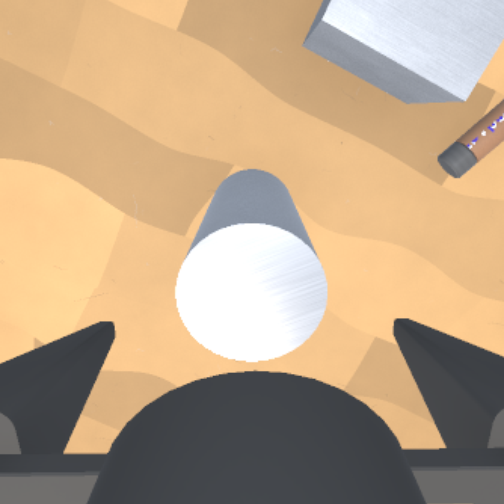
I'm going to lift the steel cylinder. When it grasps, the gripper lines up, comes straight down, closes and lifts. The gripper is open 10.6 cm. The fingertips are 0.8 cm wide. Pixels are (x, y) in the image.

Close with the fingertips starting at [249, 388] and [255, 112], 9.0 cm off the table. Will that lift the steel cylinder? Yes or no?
Yes
